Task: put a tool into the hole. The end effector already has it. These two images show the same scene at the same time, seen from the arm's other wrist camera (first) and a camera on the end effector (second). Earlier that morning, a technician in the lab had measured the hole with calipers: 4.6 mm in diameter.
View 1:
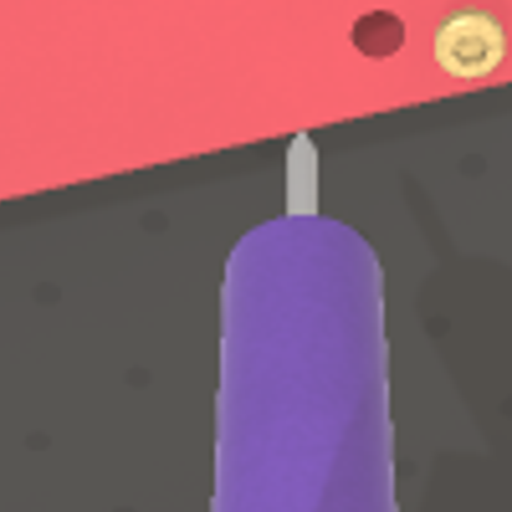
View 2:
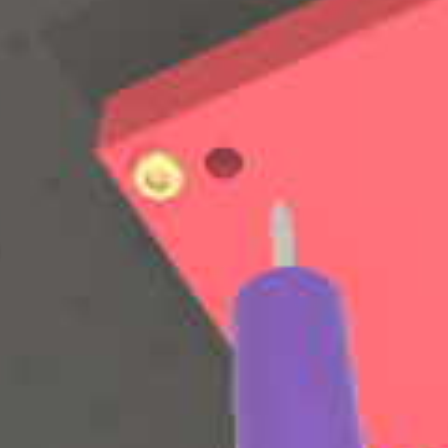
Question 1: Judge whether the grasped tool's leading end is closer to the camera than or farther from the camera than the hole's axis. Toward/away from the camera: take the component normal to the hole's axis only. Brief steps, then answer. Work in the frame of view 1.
View 1: leading end at [301, 131], hole at [378, 34]
View 2: leading end at [279, 200], hole at [223, 163]
Let g be the gap along the axis, d the offset away from view 1's camera, and s the offset to the right in view 1
s ≈ -7.0 mm
In view 1 it looks 6.8 mm out along the axis: 0.5 g + 0.87 d + 0.04 s = 6.8
In view 2 it looks 3.8 mm out along the axis: 0.52 g - 0.8 d + 0.31 s = 3.8
Solving: g = 12.7 mm, d = 0.8 mm
Final answer: farther

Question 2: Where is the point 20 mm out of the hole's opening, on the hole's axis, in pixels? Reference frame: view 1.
[394, 164]

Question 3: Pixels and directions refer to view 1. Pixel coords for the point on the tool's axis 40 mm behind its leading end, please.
[304, 464]

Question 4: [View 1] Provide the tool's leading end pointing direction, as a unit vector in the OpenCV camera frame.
[-0.01, -0.61, 0.79]

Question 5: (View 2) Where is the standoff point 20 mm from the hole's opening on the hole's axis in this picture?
[220, 260]

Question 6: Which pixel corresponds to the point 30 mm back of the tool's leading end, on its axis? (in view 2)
[293, 376]

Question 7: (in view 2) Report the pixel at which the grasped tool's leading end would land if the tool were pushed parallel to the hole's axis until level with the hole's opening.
[277, 141]

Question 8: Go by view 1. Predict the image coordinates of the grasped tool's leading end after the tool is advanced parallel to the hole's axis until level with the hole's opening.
[297, 51]
